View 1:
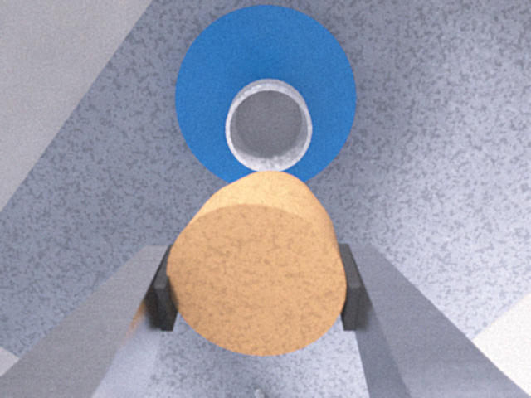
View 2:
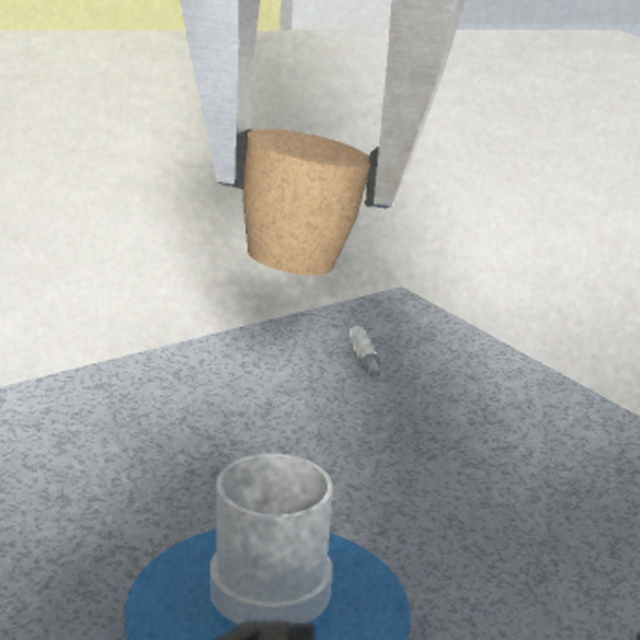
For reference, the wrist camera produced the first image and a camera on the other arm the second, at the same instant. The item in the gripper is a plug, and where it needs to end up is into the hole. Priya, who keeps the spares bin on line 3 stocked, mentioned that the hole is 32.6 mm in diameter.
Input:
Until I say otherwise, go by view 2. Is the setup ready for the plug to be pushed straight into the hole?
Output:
Not yet. Swing the plug's rear end 7° to the left and 4° nearer to the camera, pivoting on its leading end. Move the plug 2 mm to the left and 12 mm nearer to the camera. Then slide it straight in.
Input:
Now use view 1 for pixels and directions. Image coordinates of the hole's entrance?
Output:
(268, 130)
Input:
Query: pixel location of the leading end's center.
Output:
(271, 215)
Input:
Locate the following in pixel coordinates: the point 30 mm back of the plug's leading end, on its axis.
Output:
(255, 280)
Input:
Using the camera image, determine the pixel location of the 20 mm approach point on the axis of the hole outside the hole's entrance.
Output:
(268, 138)
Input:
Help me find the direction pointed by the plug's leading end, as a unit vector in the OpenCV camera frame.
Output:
[0.11, -0.39, 0.91]
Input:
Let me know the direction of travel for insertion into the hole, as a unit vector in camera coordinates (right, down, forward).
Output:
[0.01, -0.30, 0.95]
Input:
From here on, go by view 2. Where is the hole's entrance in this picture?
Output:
(274, 484)
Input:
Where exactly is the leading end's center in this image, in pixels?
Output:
(290, 259)
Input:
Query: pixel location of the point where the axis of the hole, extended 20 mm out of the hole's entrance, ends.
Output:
(277, 429)
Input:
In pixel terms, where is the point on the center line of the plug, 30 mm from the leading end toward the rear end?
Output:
(309, 153)
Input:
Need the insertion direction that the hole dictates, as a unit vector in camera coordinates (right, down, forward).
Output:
[-0.10, 0.83, 0.55]
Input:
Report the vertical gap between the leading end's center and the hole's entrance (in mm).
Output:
69 mm
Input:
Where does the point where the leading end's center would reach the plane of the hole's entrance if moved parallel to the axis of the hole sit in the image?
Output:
(282, 463)
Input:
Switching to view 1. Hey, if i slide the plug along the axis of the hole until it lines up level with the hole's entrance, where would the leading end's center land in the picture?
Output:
(270, 159)
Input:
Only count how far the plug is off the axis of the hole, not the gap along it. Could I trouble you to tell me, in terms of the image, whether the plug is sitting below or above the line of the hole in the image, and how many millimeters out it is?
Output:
Below, 12 mm
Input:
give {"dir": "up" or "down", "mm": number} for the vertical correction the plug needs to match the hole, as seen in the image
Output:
{"dir": "up", "mm": 12}
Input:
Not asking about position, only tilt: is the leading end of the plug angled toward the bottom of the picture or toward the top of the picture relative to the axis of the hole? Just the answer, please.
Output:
Up
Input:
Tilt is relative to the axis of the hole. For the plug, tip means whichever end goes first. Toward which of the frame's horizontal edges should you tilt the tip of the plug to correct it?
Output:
Toward the bottom edge
